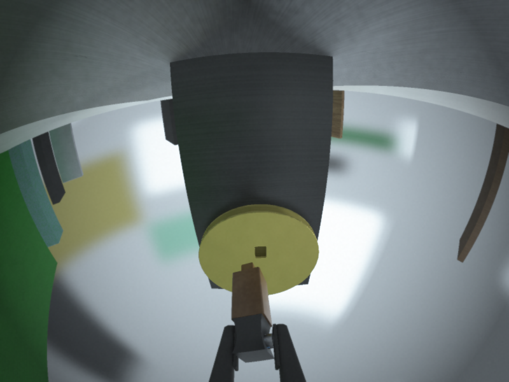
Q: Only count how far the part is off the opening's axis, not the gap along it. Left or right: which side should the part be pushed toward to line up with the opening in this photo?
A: right
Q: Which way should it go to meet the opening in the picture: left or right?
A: Right
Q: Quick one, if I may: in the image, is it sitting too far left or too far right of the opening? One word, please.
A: left
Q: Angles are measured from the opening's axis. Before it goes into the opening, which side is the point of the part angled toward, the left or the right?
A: It's angled toward the left.
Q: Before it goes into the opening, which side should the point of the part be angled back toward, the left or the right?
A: It should be angled back toward the right.
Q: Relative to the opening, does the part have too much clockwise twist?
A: No.
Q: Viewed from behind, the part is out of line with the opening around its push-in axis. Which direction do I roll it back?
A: Clockwise
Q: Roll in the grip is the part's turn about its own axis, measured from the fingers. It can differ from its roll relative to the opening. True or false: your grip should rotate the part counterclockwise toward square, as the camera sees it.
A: False
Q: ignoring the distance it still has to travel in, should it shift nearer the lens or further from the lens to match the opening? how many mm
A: further from the lens, 9 mm
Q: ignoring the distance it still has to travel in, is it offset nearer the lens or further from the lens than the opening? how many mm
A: nearer the lens, 9 mm
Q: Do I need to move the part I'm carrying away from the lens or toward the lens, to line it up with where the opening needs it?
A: I need to move it away from the lens.
